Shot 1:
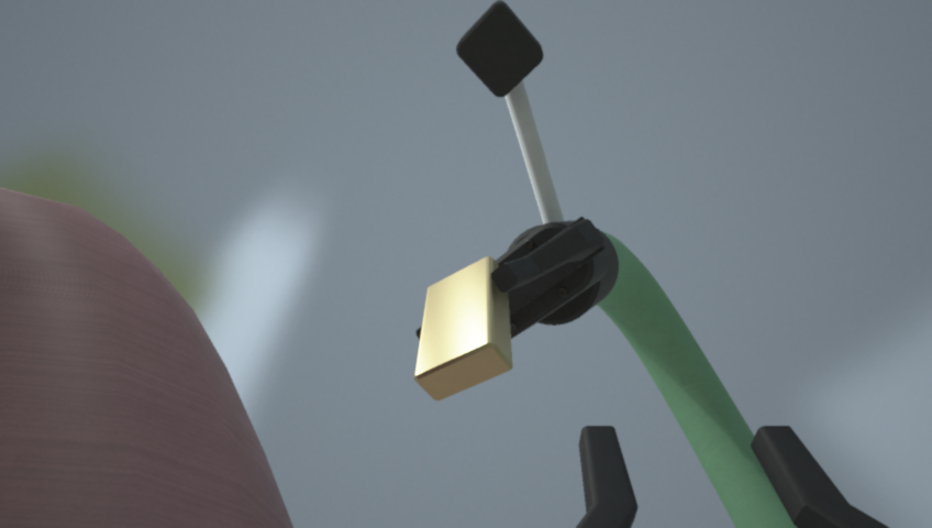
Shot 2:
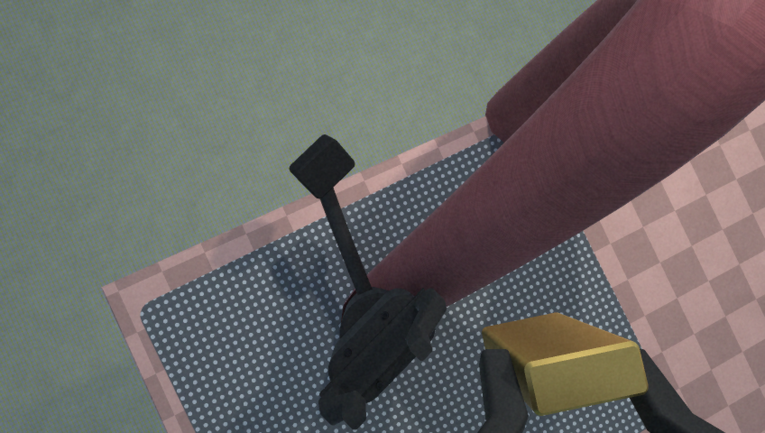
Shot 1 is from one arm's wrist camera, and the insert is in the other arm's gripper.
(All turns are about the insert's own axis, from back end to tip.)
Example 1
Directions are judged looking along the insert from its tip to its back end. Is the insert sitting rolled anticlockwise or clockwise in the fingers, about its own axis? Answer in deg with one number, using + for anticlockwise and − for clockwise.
-11

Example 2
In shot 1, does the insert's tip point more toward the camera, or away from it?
toward

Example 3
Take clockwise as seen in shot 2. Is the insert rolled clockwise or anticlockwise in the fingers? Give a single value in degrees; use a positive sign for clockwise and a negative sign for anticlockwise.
-11
